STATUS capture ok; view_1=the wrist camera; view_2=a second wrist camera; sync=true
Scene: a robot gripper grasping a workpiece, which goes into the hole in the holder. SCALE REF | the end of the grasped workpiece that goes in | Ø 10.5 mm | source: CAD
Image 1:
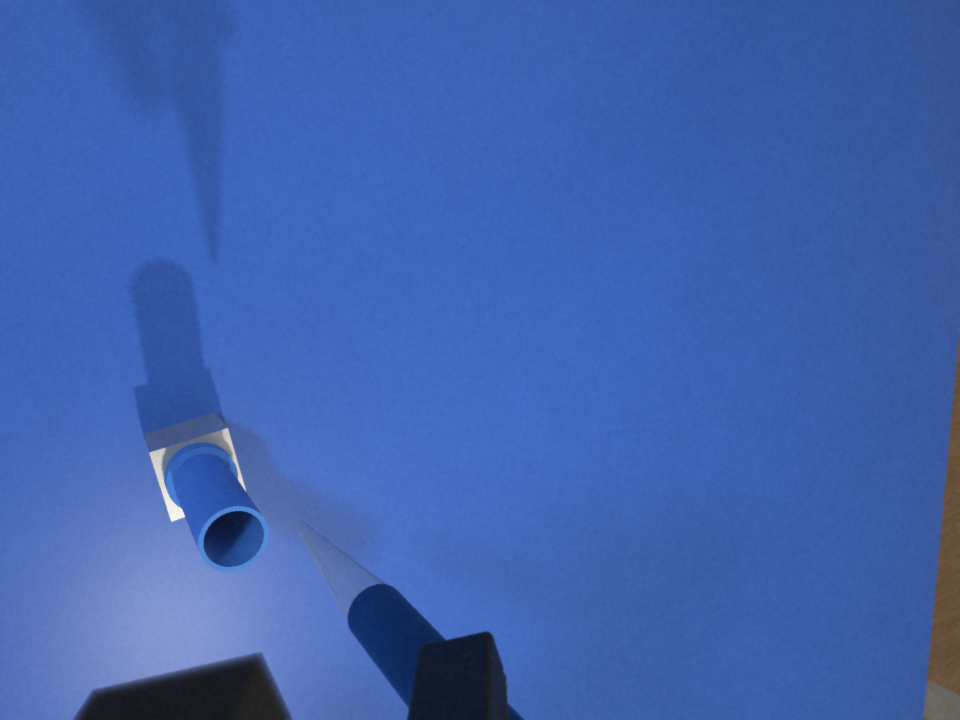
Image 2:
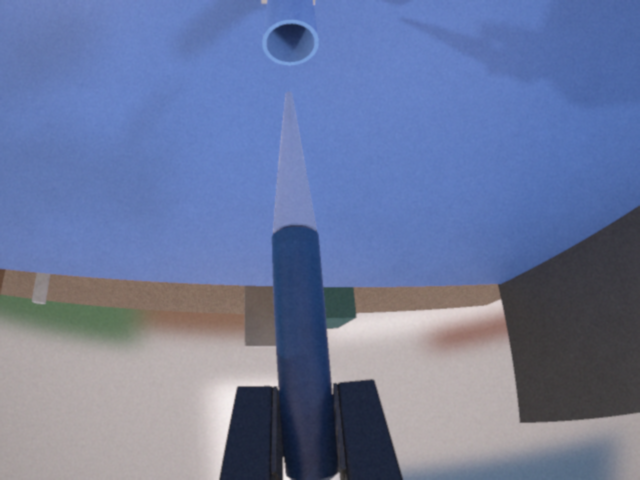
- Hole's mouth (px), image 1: (234, 539)
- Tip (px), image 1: (300, 524)
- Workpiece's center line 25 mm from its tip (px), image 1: (332, 562)
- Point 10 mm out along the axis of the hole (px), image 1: (242, 554)
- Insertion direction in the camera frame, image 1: [-0.50, -0.15, 0.85]
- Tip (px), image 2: (288, 93)
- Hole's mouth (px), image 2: (290, 43)
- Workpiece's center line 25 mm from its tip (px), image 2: (291, 153)
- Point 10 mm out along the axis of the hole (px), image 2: (290, 61)
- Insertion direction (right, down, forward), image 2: [-0.07, -0.91, 0.42]
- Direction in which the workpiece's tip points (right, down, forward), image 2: [-0.08, -0.91, 0.40]
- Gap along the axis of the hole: 0.7 cm
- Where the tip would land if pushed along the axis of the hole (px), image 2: (288, 81)
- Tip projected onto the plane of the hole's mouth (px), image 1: (293, 515)

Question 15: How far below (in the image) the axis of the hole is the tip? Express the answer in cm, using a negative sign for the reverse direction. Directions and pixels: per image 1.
-0.3

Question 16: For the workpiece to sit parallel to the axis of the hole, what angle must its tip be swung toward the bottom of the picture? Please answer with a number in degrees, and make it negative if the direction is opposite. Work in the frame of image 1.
-1

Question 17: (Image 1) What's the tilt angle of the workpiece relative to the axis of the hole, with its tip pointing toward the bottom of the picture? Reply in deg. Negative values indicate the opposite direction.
+1
